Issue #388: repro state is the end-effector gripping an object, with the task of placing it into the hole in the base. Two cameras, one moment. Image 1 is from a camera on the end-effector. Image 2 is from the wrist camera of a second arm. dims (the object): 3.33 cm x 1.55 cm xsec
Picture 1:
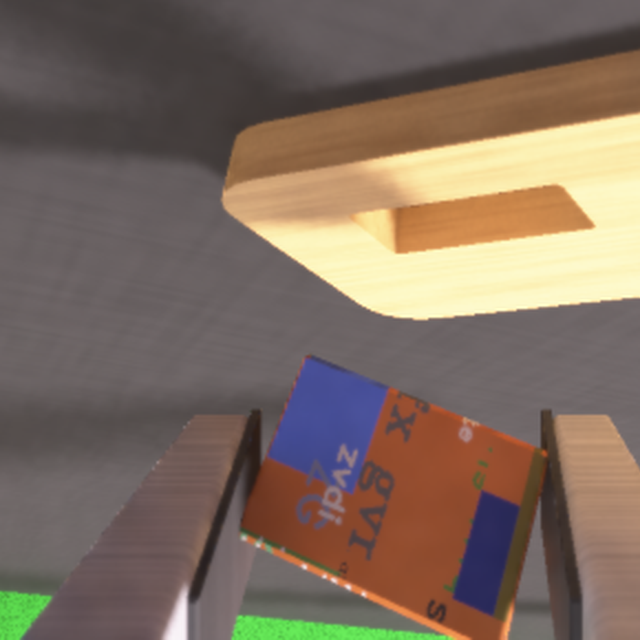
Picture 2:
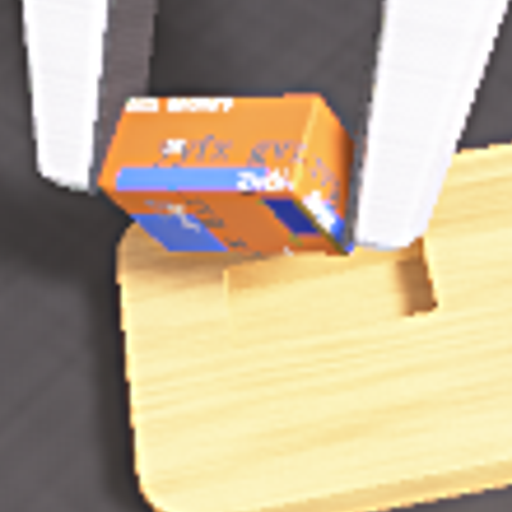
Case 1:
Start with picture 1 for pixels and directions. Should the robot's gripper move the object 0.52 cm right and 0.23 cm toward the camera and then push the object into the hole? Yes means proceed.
No. Swing the object's tail end 17° right and 7° toward the camera, pivoting on its leading end. Turn it 25° counterclockwise, as seen from its tail end. Then make that move, and push it straight in.
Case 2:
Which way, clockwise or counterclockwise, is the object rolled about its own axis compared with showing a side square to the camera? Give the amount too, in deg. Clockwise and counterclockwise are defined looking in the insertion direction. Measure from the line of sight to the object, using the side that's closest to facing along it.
4° counterclockwise
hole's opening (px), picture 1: [471, 221]
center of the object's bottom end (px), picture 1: [426, 407]
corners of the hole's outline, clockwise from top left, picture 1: [345, 215], [560, 183], [598, 228], [395, 254]
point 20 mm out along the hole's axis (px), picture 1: [467, 371]
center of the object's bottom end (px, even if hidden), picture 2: [271, 210]
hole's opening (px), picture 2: [329, 289]
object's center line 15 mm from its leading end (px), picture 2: [223, 159]
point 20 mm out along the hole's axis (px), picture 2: [311, 220]
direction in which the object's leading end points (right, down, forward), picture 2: [0.30, 0.43, 0.85]
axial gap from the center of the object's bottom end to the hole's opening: 2.40 cm
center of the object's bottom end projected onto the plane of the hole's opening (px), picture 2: [295, 294]
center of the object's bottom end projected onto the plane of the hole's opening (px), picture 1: [436, 226]
